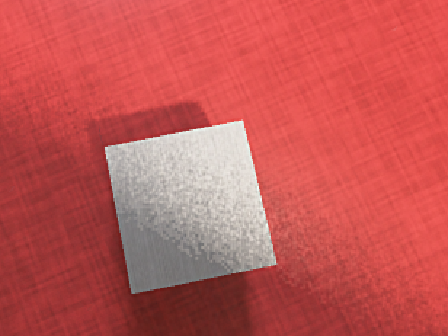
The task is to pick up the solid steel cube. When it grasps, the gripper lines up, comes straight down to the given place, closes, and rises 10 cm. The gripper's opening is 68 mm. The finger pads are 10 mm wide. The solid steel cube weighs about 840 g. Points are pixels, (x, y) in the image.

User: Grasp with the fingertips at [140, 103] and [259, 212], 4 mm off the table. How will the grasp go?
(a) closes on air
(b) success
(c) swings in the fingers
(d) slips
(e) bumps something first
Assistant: d
